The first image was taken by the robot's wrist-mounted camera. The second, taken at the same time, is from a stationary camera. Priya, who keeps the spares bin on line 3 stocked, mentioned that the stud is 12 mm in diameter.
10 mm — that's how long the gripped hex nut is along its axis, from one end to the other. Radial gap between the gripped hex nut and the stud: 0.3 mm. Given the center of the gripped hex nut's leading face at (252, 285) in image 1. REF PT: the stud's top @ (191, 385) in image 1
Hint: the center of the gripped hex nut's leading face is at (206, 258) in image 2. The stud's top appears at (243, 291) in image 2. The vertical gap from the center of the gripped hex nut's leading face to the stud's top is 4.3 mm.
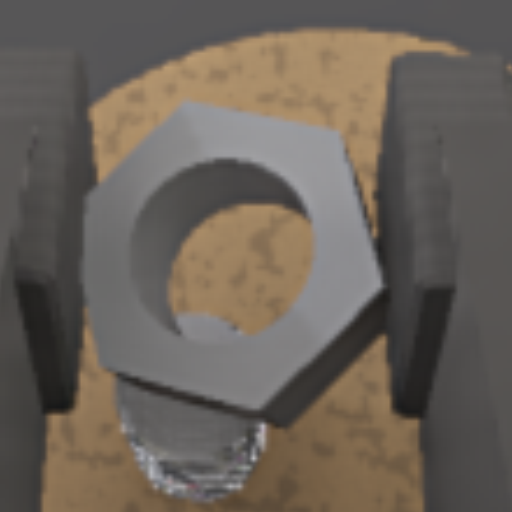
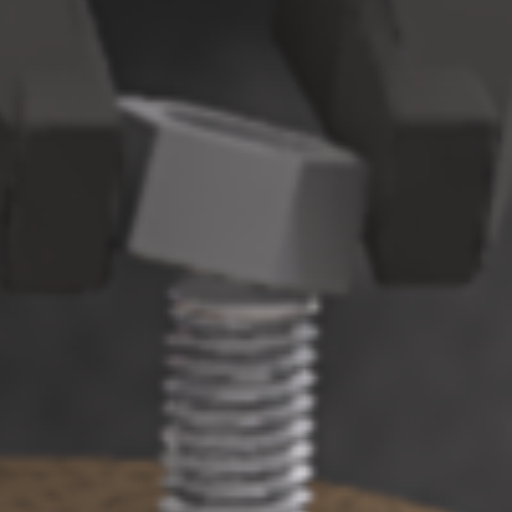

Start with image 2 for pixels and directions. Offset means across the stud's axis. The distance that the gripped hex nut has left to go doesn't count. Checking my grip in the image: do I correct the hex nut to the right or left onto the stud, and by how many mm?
Right, 2.9 mm
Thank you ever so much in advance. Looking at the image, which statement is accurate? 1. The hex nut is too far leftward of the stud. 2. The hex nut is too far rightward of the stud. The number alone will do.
1
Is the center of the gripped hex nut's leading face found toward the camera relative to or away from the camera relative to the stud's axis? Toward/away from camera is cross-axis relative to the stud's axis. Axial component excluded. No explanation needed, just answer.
toward
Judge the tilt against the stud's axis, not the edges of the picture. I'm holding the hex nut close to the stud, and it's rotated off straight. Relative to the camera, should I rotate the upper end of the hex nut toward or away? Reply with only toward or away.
toward
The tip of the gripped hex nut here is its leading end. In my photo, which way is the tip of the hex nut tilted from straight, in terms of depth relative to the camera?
Toward the camera
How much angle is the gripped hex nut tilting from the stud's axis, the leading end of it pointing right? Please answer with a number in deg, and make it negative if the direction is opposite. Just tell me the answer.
-12
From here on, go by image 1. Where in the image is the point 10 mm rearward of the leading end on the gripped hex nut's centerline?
(220, 249)
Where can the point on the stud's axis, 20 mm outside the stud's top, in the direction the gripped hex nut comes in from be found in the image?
(181, 311)
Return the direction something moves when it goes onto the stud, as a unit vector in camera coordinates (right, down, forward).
[0.00, 0.46, 0.89]
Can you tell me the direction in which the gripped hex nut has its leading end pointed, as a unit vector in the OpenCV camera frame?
[0.23, 0.40, 0.89]
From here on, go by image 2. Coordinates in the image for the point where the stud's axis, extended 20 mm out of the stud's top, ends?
(253, 42)
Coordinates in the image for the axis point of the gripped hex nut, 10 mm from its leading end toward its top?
(239, 133)
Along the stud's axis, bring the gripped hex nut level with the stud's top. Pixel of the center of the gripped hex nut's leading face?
(204, 312)
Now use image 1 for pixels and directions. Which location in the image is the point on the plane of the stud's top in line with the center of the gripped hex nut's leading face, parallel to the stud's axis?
(251, 302)
